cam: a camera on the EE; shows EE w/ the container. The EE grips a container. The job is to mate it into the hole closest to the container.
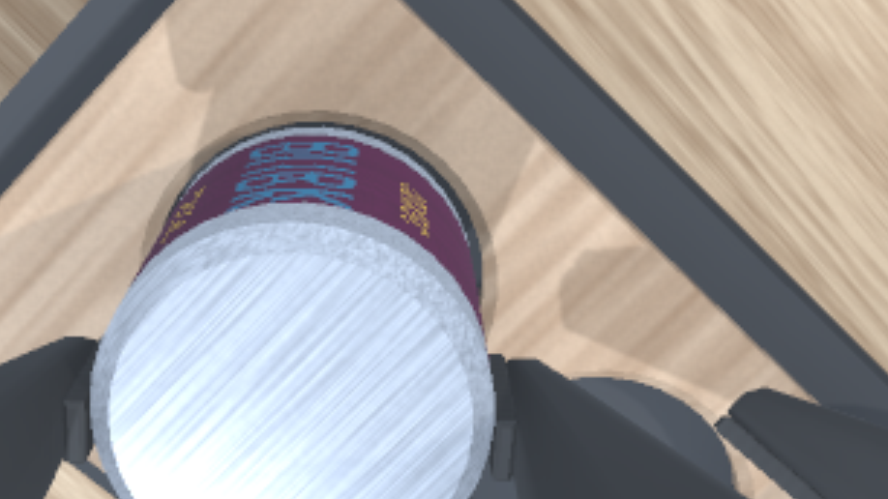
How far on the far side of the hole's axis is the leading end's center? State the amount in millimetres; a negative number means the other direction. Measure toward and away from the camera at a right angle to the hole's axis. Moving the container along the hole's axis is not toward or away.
-2.9

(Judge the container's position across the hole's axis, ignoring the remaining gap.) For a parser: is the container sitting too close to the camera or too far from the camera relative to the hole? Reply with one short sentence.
It is too close to the camera.

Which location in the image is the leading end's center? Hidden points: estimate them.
[318, 273]

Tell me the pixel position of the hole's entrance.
[319, 286]

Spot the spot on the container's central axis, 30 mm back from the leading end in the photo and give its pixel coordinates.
[300, 379]

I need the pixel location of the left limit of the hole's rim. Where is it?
[154, 258]

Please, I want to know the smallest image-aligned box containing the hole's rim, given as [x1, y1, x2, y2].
[153, 125, 483, 435]

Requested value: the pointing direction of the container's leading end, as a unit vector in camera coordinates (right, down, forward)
[-0.05, -0.34, 0.94]

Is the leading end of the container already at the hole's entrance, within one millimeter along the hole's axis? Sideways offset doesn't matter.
no

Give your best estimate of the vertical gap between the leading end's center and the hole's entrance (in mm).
3.5 mm

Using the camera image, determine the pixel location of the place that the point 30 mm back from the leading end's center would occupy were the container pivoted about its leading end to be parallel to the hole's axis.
[300, 379]

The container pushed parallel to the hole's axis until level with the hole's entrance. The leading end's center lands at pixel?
[320, 263]

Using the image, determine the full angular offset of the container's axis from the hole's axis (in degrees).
0°
